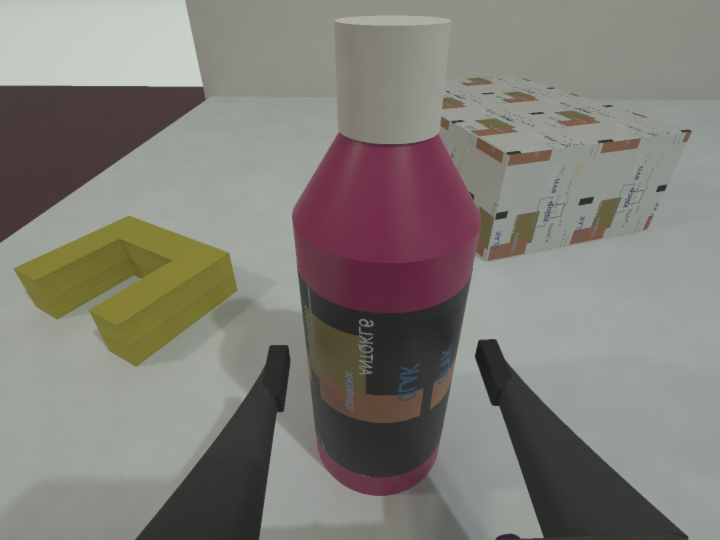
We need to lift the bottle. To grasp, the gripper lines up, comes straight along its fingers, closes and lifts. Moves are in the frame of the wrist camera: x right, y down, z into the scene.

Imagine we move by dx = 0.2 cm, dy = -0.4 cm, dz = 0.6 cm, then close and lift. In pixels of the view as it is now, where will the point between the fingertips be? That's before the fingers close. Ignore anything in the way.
(386, 336)

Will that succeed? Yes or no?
Yes
